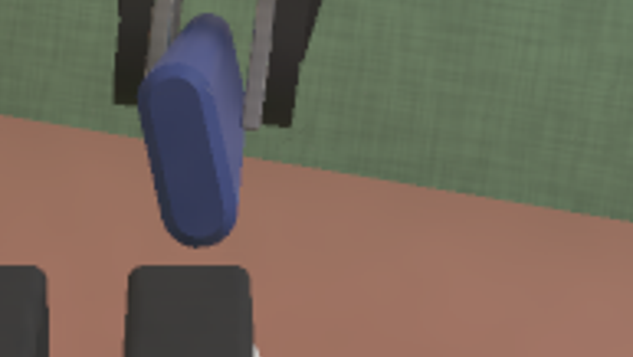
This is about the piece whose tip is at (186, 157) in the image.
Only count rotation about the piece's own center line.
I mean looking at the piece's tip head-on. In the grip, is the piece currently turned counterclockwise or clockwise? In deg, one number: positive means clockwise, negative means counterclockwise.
-20
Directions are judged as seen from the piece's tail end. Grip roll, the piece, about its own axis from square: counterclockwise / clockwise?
Clockwise
